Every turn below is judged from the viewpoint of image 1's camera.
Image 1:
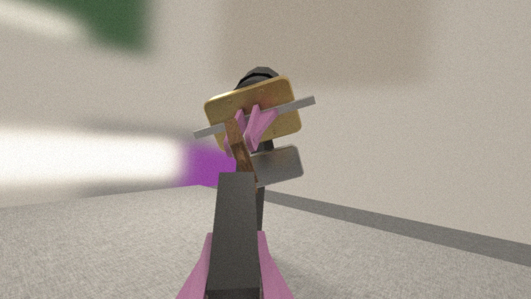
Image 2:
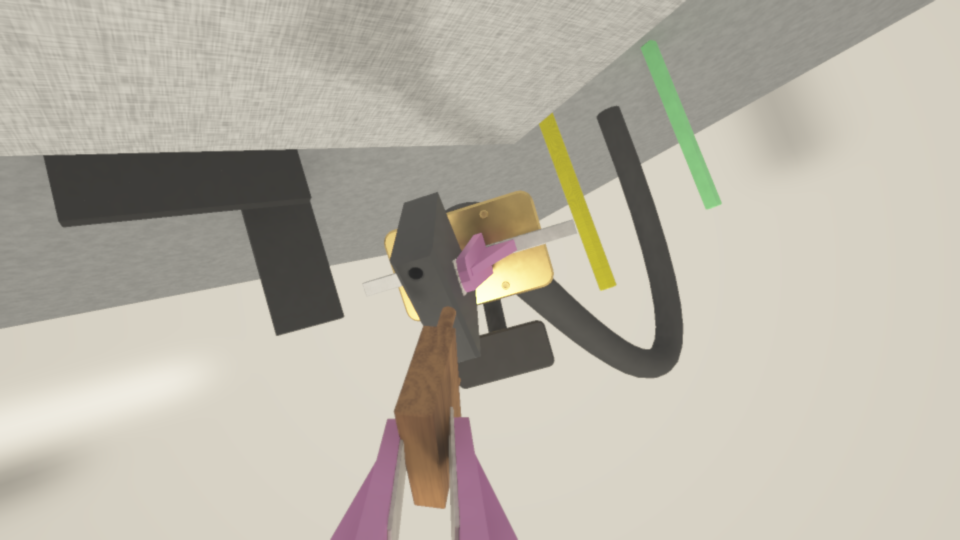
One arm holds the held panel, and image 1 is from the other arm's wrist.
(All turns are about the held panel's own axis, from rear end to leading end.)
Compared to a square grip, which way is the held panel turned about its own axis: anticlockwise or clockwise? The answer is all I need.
clockwise
